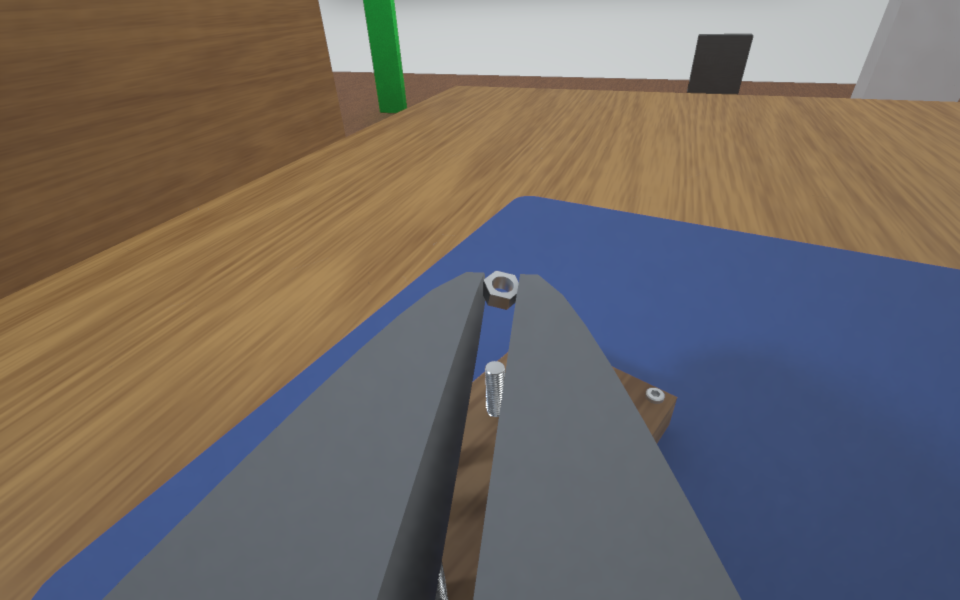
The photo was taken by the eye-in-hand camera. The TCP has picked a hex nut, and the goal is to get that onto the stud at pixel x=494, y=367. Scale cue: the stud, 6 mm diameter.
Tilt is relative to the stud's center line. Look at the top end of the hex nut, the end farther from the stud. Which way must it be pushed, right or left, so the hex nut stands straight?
Left
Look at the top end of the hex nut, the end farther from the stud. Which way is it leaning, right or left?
Right
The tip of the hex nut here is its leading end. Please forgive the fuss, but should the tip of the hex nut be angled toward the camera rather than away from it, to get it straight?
Yes
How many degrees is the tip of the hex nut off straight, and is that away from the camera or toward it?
13°, away from the camera
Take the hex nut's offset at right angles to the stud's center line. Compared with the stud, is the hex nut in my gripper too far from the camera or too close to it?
It's too far from the camera.
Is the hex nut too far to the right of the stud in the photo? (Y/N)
Y
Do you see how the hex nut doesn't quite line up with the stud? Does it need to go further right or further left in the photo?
It needs to go further left.
